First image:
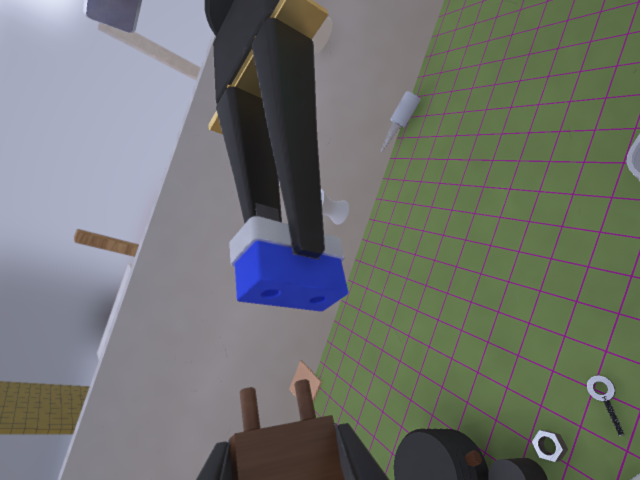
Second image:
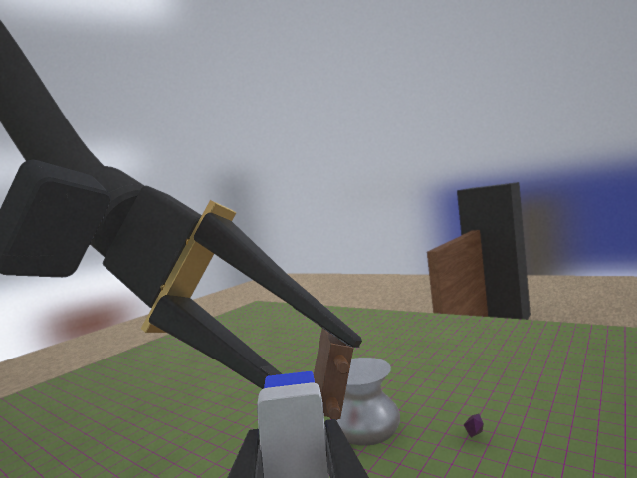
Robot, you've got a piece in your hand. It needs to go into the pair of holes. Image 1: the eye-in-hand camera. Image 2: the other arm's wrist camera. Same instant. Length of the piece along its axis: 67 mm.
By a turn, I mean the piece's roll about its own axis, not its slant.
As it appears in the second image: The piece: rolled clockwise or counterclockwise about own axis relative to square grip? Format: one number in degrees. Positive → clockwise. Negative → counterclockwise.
-17
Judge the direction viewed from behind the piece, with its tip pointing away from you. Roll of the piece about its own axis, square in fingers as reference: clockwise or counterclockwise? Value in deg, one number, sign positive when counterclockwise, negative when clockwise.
-17
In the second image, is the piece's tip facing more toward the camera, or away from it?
Toward
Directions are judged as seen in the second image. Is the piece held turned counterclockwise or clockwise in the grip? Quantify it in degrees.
Counterclockwise, 17 deg
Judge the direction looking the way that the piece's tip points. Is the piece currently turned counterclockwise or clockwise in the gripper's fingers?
Clockwise
